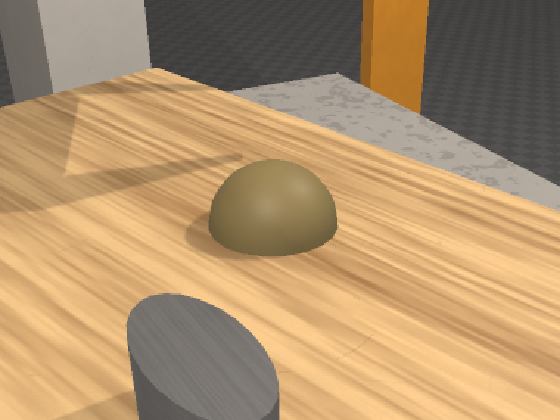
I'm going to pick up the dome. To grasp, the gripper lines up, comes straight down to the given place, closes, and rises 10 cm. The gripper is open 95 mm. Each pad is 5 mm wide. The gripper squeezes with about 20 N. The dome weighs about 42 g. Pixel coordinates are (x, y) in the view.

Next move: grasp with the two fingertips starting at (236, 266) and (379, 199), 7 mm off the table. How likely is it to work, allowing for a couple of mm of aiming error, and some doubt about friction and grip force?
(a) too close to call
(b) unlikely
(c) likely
b
